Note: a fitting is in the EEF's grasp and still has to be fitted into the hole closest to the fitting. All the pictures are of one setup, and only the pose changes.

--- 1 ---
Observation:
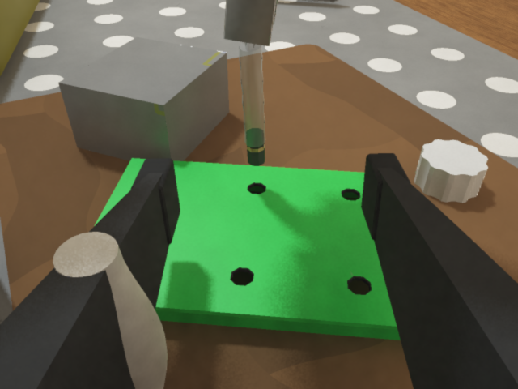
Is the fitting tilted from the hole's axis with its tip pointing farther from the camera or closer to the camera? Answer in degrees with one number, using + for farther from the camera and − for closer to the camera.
0
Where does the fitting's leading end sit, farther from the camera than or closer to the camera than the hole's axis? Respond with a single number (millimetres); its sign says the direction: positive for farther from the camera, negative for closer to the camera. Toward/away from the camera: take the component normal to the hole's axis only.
2
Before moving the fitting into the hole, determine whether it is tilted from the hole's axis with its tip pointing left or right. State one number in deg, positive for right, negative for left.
3
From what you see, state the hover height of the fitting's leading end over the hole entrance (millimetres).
11

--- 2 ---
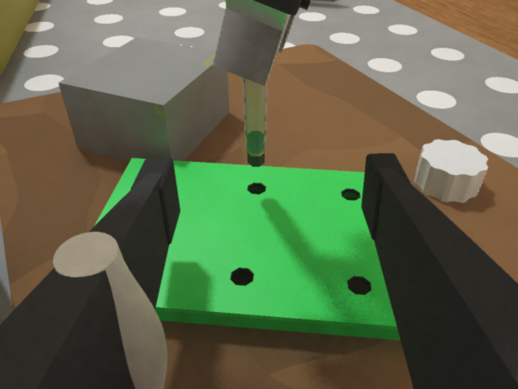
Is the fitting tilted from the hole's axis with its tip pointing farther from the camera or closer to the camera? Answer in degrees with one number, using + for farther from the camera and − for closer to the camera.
17
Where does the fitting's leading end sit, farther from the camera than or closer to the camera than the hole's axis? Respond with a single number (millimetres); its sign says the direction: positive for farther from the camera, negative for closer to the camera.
-2
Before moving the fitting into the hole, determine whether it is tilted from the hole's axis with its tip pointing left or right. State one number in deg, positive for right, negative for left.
0
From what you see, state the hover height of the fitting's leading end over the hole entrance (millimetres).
14

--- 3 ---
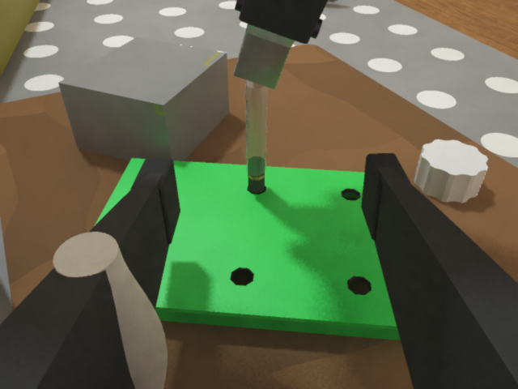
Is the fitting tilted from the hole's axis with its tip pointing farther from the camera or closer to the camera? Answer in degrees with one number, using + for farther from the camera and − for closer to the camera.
0
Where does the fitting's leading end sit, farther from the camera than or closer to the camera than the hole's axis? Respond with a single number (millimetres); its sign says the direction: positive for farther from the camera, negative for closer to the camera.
0
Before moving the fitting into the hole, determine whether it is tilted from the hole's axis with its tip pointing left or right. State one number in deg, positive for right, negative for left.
0
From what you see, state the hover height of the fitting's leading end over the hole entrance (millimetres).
0

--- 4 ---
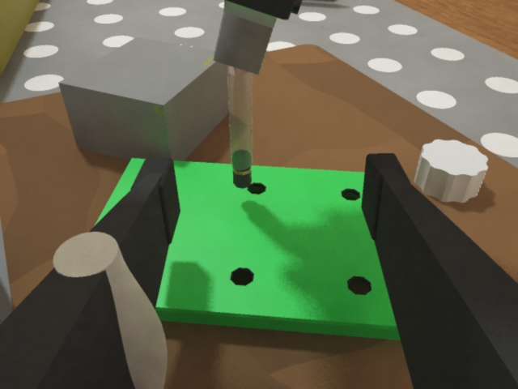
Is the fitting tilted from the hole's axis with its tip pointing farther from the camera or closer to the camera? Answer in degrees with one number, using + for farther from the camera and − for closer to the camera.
0
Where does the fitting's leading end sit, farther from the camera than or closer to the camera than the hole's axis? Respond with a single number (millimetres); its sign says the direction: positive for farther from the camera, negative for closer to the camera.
-7
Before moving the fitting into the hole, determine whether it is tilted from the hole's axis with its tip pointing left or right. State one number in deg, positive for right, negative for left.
0
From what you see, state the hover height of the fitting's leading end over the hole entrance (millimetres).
7

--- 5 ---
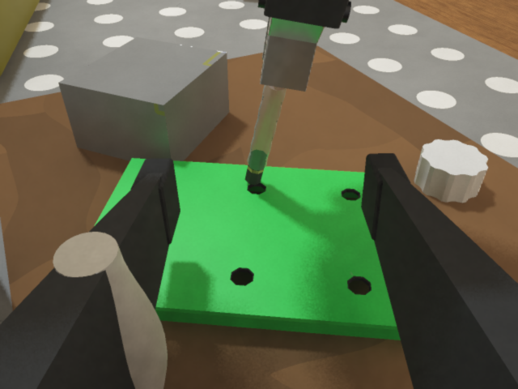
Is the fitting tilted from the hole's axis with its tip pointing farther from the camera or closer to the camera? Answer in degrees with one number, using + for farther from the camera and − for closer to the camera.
6
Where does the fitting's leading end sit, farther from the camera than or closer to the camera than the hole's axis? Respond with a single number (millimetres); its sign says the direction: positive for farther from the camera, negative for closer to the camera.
4
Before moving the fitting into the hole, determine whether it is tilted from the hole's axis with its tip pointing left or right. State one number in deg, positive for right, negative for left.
-10
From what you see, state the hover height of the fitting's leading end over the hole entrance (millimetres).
1

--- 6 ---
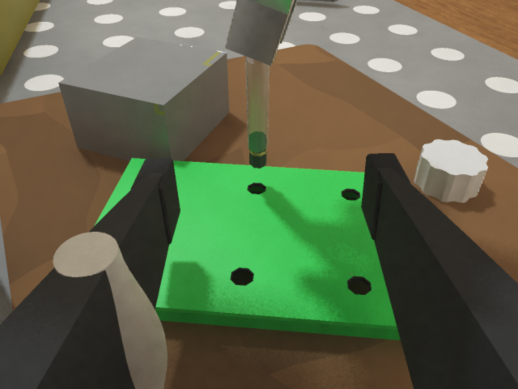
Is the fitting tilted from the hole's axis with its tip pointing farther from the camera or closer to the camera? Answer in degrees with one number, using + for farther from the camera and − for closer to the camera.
6
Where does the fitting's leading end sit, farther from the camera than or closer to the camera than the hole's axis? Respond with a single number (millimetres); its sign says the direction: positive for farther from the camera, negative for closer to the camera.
3
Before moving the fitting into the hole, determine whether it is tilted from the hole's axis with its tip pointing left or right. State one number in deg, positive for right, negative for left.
0
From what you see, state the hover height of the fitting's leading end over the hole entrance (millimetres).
9
